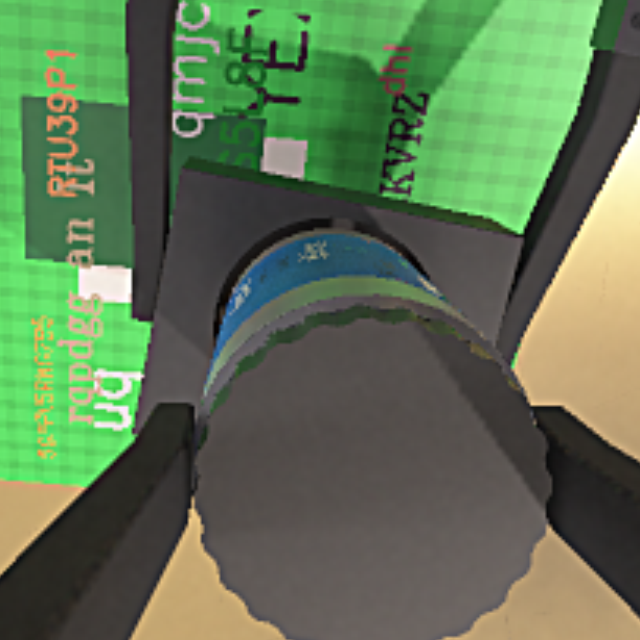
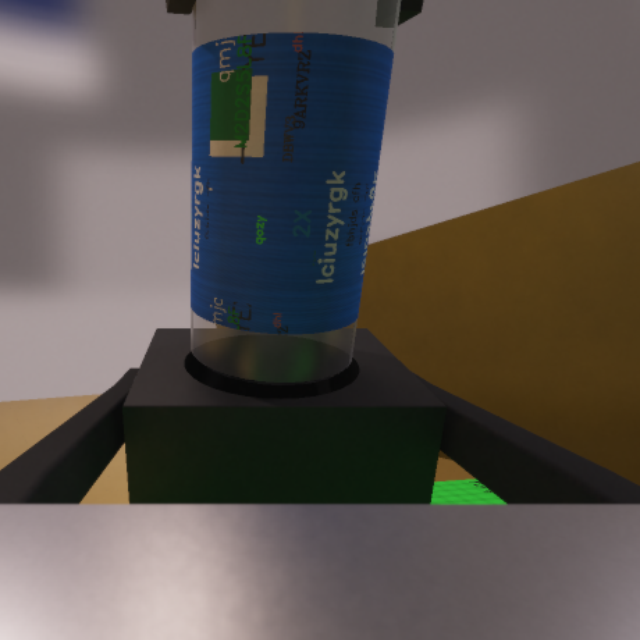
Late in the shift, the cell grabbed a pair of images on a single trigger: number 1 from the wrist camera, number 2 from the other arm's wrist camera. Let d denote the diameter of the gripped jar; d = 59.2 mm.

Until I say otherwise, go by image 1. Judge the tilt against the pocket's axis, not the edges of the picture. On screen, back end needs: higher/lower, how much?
Lower, 2°

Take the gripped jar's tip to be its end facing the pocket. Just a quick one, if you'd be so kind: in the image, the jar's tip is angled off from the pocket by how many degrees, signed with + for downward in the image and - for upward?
+2°
